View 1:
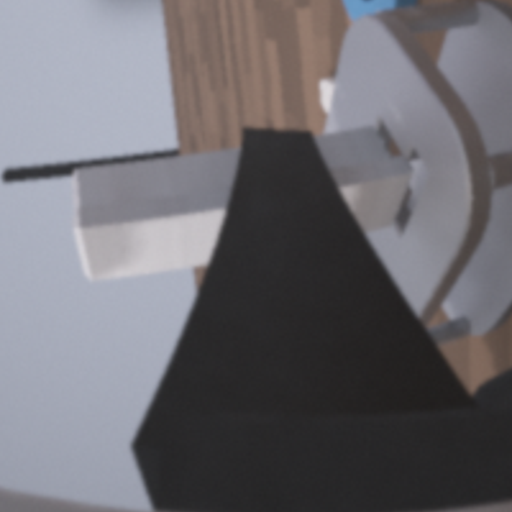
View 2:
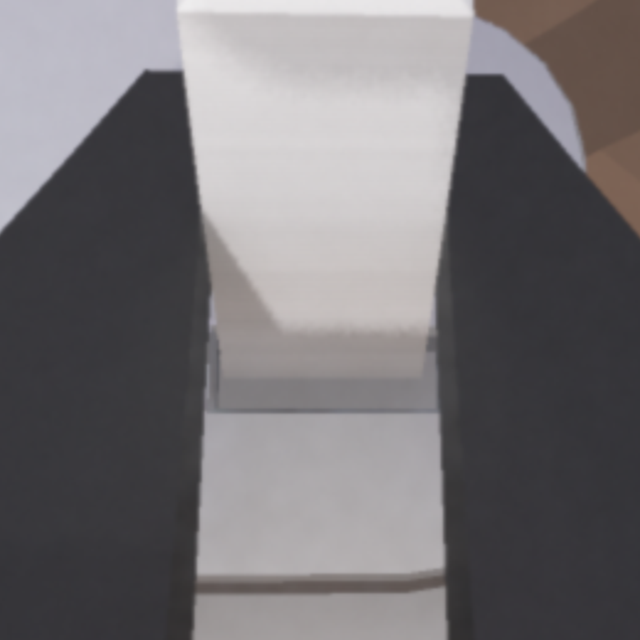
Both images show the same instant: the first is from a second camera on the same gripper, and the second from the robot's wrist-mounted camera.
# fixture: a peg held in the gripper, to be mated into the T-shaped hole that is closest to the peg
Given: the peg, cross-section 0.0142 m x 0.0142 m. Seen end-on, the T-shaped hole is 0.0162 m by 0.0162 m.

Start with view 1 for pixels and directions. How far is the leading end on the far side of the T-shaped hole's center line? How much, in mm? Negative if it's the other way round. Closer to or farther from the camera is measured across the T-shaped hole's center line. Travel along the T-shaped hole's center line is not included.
1

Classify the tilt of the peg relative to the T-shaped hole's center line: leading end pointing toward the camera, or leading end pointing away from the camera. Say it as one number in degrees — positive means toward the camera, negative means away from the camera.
0

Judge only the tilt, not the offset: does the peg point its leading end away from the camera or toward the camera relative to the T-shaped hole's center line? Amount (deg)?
0°

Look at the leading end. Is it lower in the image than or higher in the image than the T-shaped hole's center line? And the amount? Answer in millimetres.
0 mm

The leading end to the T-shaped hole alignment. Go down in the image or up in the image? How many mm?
0 mm
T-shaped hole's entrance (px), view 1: (392, 169)
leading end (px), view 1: (389, 167)
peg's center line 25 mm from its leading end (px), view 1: (246, 194)
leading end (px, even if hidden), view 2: (323, 291)
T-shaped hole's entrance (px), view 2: (328, 302)
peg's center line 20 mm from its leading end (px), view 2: (324, 170)
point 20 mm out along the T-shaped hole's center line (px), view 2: (331, 182)
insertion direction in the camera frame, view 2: [-0.08, 0.44, 0.90]
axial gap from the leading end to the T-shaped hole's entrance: 0 mm
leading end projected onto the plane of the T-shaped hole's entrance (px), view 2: (323, 292)
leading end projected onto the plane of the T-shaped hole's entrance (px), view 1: (390, 167)
